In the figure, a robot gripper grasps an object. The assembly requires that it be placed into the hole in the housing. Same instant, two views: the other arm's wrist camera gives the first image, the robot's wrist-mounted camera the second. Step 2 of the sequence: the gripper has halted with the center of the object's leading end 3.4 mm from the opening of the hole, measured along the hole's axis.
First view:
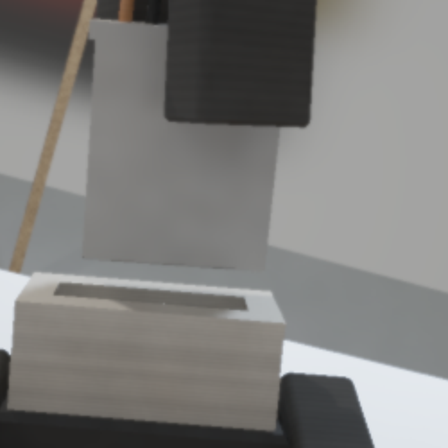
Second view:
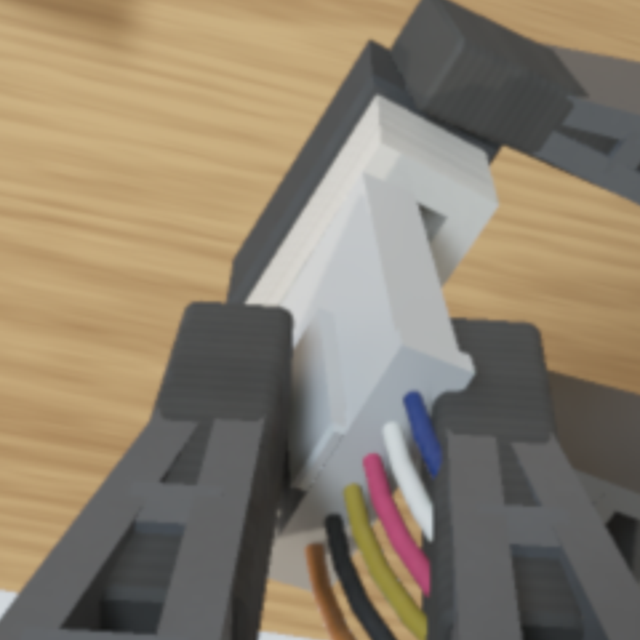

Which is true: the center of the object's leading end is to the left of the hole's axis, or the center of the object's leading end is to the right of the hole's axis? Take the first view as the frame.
right
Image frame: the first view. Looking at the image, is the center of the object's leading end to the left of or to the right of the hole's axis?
right
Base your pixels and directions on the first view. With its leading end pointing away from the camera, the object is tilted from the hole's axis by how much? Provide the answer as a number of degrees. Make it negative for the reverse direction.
5.7
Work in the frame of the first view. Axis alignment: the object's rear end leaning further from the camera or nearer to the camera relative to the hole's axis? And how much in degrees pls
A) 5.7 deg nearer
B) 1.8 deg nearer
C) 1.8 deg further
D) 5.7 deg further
A
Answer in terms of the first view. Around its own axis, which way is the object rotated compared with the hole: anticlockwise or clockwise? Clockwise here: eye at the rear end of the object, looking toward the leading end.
anticlockwise
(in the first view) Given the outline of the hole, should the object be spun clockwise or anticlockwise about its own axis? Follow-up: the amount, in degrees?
1.8 deg clockwise
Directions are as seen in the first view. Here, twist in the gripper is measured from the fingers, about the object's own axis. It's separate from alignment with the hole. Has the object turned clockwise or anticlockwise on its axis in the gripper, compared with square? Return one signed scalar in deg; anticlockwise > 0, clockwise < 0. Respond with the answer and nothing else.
-25.4
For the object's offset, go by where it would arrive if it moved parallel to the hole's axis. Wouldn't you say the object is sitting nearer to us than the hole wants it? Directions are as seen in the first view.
No
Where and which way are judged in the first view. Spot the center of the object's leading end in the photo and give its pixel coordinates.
[172, 258]
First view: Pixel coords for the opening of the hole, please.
[151, 295]
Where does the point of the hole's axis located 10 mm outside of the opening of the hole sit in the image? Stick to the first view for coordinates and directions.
[158, 208]
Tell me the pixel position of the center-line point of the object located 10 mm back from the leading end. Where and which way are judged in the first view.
[179, 176]
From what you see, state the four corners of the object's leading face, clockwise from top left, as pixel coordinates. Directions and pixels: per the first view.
[85, 245], [258, 257], [264, 272], [81, 259]
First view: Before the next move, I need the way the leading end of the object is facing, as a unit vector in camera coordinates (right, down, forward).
[-0.08, 0.98, 0.20]
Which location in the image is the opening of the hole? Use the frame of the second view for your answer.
[363, 290]
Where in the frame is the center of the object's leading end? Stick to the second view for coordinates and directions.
[333, 271]
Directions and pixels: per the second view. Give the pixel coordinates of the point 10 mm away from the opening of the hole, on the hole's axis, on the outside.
[365, 349]
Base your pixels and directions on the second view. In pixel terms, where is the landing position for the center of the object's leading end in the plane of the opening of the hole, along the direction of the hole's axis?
[333, 252]
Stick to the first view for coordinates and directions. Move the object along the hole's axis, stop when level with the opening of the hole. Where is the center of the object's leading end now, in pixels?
[170, 287]
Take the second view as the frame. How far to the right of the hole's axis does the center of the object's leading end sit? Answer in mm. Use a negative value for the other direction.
-2.8
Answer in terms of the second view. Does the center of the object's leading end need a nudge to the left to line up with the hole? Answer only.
no
